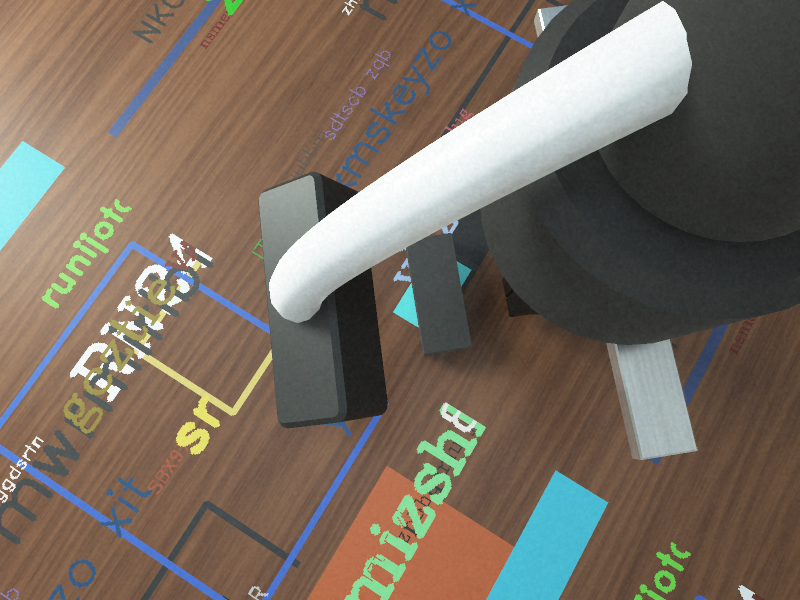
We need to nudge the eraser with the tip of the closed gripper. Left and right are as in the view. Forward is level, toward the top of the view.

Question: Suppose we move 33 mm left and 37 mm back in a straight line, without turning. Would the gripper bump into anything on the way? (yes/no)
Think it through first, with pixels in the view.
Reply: Path of the gripper's tip: [520, 295] to [451, 375]
Height above the table: 7 mm to 7 mm
After 26 mm, a finger hits the eraser at [470, 347].
Answer: yes
